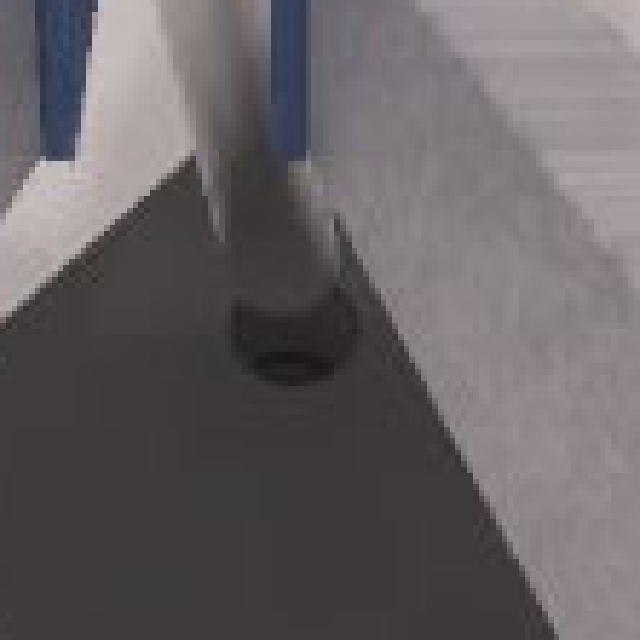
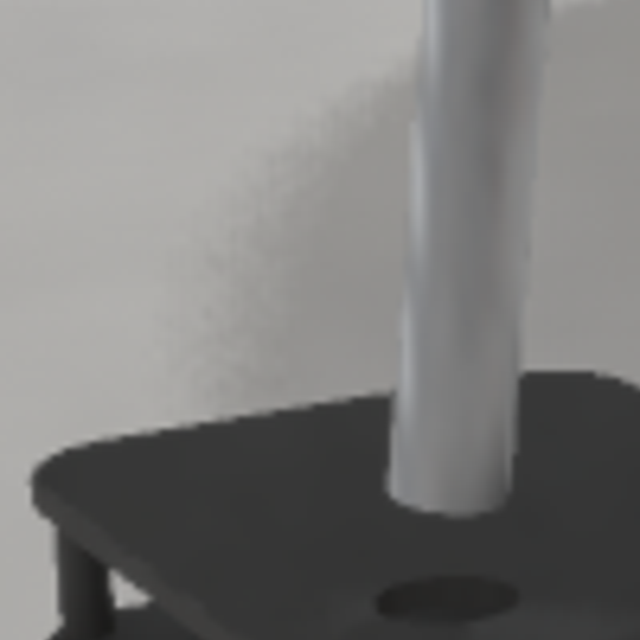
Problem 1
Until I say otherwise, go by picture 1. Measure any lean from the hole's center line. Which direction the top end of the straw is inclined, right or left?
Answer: It is inclined to the left.
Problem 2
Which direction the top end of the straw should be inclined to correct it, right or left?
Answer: It should be inclined to the right.
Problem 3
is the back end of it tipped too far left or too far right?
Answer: left
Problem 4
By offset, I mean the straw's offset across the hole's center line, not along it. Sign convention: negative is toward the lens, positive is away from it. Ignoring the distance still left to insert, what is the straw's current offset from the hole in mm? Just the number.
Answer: 1.1
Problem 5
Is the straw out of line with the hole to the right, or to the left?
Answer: left
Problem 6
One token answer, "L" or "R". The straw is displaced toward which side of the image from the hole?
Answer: L
